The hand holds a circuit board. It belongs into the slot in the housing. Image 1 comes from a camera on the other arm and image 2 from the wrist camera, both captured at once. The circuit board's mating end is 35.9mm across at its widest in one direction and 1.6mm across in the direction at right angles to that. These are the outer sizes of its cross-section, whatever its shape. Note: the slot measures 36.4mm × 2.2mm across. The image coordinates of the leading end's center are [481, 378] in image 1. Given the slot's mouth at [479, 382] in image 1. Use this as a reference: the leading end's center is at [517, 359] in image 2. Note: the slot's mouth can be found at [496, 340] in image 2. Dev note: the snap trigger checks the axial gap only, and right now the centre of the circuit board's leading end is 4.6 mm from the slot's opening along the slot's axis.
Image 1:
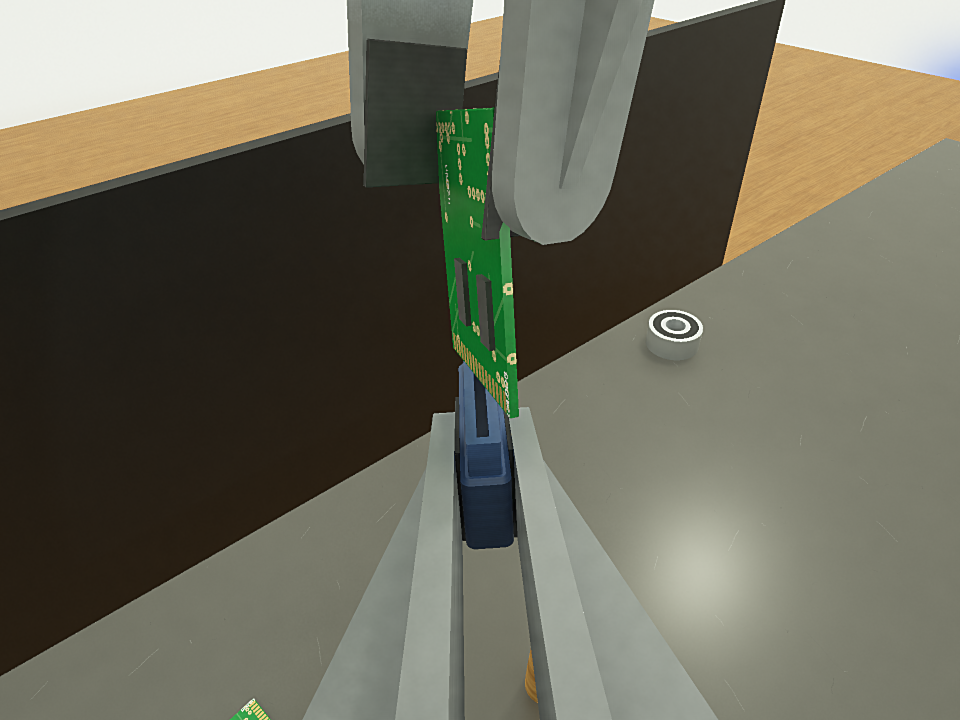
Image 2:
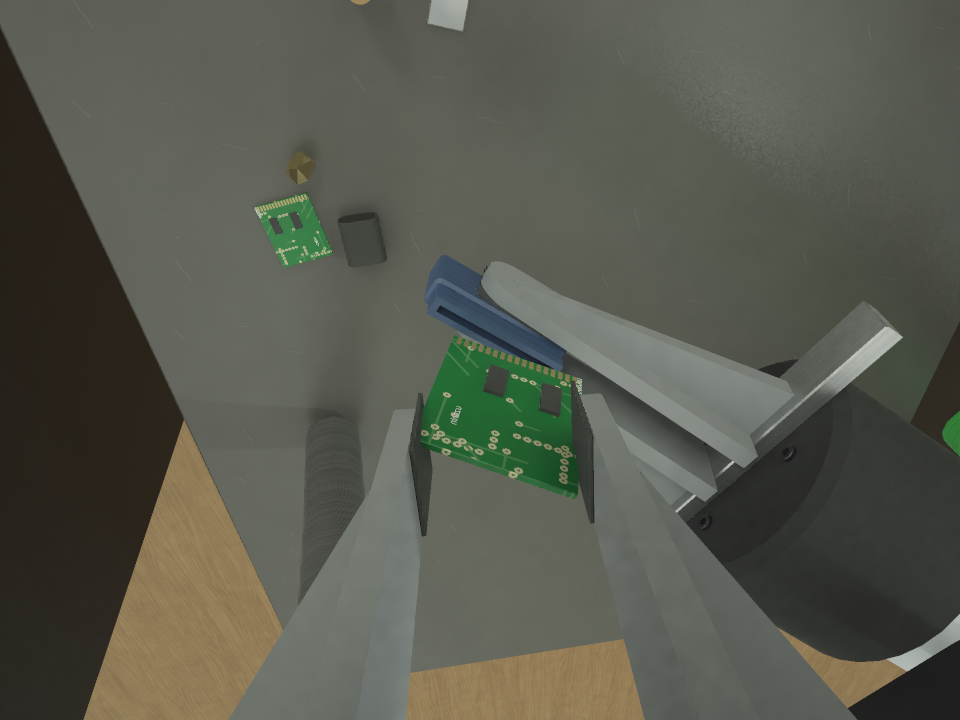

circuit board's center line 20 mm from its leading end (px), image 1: [474, 273]
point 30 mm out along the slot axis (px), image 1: [469, 236]
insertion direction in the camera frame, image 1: [0.06, 0.87, 0.49]
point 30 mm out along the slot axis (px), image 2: [495, 408]
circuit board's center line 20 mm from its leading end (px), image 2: [508, 399]
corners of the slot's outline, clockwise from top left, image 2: [440, 305], [554, 368], [549, 374], [435, 311]
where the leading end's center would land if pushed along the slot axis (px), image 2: [516, 350]
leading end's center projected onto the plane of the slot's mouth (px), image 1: [483, 399]
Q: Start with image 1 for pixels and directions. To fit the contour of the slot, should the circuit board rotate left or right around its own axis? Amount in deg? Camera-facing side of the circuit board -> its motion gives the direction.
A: 15° left
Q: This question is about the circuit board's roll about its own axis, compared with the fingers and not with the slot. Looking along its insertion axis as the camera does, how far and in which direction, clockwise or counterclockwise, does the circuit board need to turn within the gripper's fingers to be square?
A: It needs to turn 22° counterclockwise in the fingers.
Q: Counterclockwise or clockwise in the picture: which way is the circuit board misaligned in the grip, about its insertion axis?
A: clockwise
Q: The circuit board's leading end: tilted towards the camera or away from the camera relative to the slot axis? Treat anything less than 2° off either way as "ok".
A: towards
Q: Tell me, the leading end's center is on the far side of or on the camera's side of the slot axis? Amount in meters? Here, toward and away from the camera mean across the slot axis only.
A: 0.0063 m to the camera's side
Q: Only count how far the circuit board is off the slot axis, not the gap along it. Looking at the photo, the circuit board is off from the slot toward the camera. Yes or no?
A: Yes
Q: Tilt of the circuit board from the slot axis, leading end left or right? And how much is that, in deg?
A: 0°
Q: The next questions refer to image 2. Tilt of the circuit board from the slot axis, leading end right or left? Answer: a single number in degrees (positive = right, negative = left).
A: 7
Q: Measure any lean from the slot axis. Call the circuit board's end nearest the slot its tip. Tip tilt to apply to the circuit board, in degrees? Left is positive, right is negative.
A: +7°
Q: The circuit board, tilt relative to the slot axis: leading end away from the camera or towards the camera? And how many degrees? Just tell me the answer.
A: 4° away
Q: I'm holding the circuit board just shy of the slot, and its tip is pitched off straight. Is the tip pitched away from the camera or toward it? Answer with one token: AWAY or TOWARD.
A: AWAY
